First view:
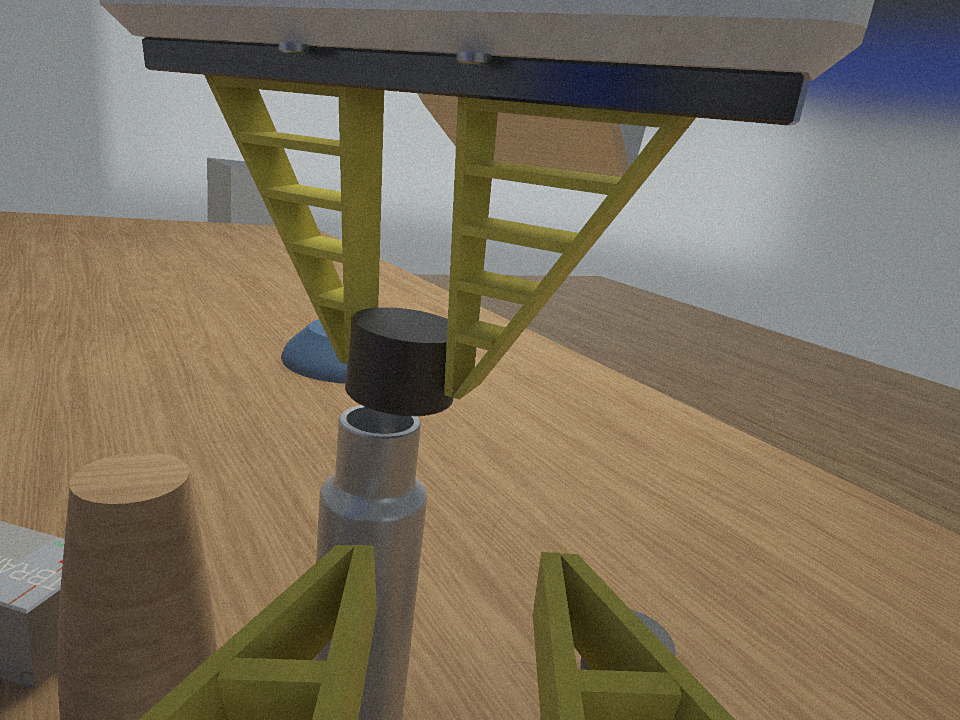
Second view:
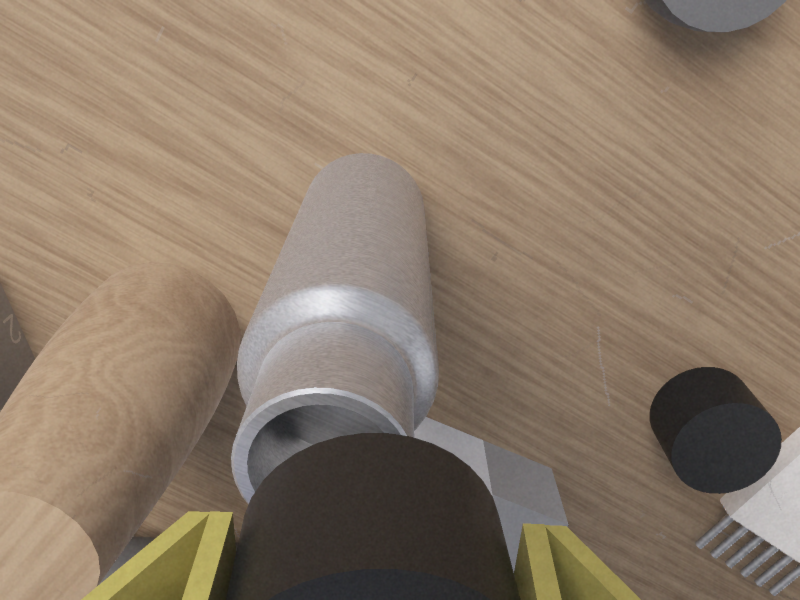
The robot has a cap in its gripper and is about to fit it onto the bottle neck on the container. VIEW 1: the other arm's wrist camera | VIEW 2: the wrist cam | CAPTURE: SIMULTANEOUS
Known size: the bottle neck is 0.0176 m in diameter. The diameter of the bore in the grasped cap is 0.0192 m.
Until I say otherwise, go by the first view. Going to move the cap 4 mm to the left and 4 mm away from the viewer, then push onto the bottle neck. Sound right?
No. Tilt the cap's back end 2.6 deg to the left, pivoting on its leading end. Then make that move, and push it straight on.
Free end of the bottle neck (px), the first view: (380, 419)
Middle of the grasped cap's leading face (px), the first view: (399, 393)
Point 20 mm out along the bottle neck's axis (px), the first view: (387, 330)
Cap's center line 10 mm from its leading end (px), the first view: (406, 347)
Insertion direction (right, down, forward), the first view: [-0.12, 0.94, 0.30]
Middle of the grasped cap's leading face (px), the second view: (372, 539)
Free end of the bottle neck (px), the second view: (322, 469)
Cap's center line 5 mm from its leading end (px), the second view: (372, 582)
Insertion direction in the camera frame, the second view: [0.00, -0.40, 0.92]
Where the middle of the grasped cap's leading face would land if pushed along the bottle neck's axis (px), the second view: (375, 482)
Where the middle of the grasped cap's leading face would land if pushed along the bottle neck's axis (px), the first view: (396, 427)
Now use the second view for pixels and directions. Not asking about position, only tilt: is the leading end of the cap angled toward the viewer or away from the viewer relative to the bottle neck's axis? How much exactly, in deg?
0.4 deg away
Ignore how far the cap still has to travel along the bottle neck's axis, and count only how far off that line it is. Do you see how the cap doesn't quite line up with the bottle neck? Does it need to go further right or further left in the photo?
It needs to go further left.
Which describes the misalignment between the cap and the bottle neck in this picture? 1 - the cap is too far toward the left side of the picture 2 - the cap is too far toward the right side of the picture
2
